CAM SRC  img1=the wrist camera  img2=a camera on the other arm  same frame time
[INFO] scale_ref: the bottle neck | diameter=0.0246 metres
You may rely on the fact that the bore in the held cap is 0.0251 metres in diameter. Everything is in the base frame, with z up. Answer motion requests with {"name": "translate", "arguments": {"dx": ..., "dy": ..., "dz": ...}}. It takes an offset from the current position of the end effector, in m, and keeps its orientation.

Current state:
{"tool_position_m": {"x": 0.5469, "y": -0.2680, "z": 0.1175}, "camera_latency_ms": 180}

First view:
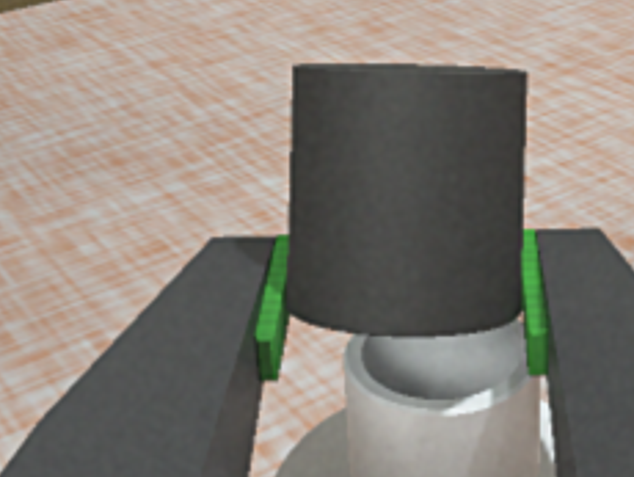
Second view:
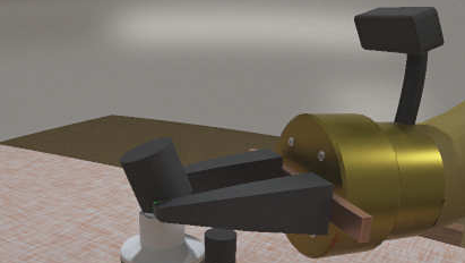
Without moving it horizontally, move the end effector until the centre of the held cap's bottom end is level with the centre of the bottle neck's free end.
{"name": "translate", "arguments": {"dx": 0.0000, "dy": 0.0000, "dz": -0.0072}}
